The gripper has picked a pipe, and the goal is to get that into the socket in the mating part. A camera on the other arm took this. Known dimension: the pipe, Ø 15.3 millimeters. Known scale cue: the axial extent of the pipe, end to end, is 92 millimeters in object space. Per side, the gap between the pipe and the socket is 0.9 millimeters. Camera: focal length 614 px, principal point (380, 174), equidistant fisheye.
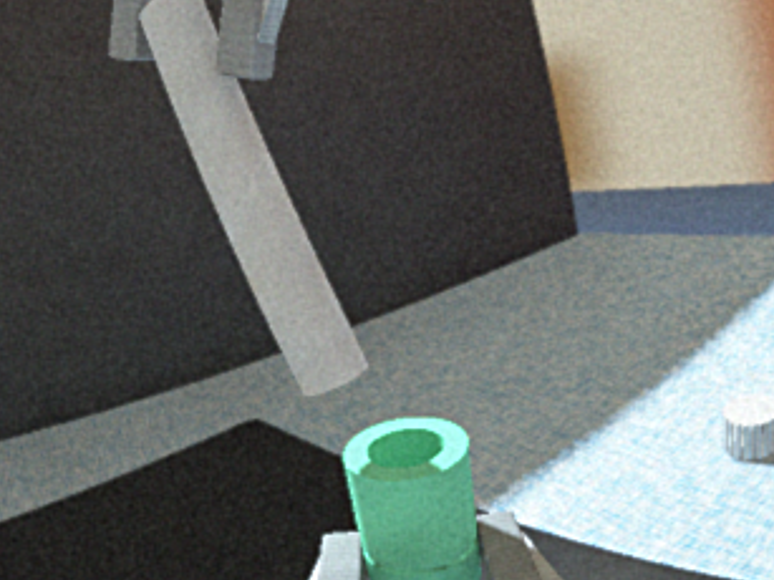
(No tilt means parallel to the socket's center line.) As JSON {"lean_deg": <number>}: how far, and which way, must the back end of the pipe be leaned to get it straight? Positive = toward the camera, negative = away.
{"lean_deg": 11}
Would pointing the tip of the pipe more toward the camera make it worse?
Yes
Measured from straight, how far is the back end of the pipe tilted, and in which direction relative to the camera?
11°, away from the camera
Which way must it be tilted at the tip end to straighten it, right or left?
left
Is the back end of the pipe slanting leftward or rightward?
It slants leftward.
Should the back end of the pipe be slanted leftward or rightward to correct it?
It should be slanted rightward.
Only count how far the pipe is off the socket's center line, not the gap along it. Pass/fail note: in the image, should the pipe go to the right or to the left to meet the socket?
To the right
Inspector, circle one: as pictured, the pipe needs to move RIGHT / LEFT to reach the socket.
Right
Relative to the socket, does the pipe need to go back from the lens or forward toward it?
Forward toward the lens, 5 mm.
